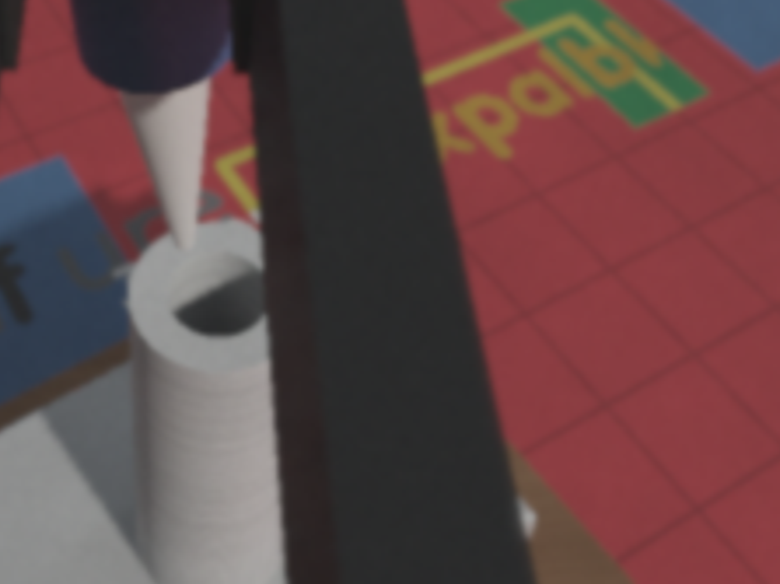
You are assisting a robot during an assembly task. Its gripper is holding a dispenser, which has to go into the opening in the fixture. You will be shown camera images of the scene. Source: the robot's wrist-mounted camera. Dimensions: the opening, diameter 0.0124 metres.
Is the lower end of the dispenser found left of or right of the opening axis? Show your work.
Tip at (184, 243), opening at (218, 293)
Gap along the axis ≈ 4.7 mm
Pushed straight in, it lands at (184, 268)
Its miss has a component of 34.4 px left
Scale that way ≈ 8.28 px/mm
Offset = 34.4 / 8.28 = 4.2 mm
Answer: left
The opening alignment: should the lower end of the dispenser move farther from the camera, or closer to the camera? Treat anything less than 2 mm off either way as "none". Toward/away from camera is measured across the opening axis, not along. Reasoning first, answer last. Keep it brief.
Tip at (184, 243), opening at (218, 293)
Gap along the axis ≈ 4.7 mm
Pushed straight in, it lands at (184, 268)
Its miss has a component of 24.1 px farther from the camera
Scale that way ≈ 6.87 px/mm
Offset = 24.1 / 6.87 = 3.5 mm
Answer: closer
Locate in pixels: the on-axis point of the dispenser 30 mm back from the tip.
(160, 61)
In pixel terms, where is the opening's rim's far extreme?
(218, 251)
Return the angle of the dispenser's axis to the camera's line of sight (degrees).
39 degrees
